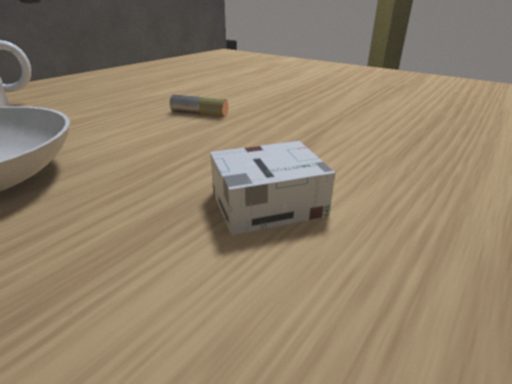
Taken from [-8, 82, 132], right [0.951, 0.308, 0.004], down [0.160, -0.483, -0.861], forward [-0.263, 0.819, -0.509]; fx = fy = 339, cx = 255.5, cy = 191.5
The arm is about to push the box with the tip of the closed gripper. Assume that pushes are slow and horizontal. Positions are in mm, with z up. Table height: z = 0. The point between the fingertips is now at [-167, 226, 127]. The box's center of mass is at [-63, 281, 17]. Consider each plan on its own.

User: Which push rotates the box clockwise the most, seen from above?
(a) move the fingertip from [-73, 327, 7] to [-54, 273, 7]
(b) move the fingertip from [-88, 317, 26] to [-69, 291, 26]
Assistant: (a)

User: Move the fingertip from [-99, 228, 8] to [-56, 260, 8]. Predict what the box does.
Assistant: It slides, and turns counterclockwise by about 20° (seen from above).

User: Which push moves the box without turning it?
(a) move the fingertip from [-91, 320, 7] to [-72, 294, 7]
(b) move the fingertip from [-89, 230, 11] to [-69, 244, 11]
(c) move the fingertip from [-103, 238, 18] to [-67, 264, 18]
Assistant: (a)

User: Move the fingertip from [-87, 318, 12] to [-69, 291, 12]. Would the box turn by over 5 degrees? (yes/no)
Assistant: no

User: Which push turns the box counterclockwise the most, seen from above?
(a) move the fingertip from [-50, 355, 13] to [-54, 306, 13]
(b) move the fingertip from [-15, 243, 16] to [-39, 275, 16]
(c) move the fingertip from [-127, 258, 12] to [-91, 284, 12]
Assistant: (b)

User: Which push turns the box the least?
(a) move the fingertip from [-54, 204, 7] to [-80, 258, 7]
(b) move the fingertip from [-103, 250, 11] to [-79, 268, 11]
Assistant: (b)
